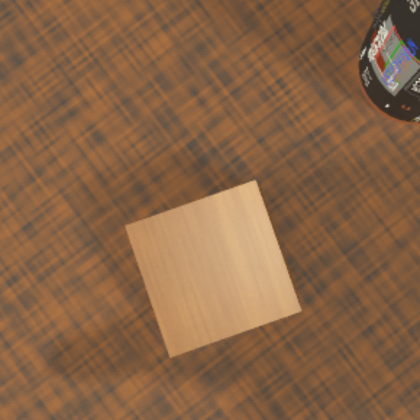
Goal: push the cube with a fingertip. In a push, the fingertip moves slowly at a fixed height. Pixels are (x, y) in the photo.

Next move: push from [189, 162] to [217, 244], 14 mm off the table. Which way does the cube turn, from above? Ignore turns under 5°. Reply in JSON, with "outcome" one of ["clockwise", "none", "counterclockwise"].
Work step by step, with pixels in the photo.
In the photo, it goes mostly down.
The center of mass is at [221, 262].
The push's line passes through the center of mass.
Pushing down, through the center of mass, slides it with almost no turn.
Answer: {"outcome": "none"}
